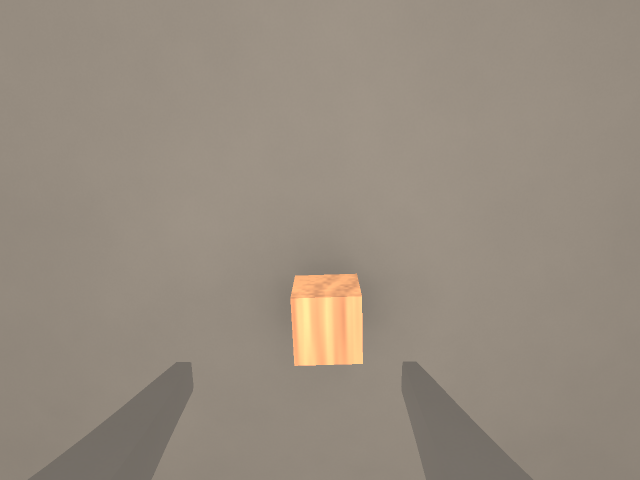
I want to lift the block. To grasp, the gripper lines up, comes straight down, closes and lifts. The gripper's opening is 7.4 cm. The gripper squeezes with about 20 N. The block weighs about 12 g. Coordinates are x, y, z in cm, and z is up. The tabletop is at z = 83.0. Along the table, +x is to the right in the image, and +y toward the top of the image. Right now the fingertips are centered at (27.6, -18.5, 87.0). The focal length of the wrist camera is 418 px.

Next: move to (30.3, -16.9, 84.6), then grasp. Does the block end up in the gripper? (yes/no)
yes

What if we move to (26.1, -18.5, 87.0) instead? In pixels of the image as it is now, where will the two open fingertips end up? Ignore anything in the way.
(150, 374) and (359, 374)
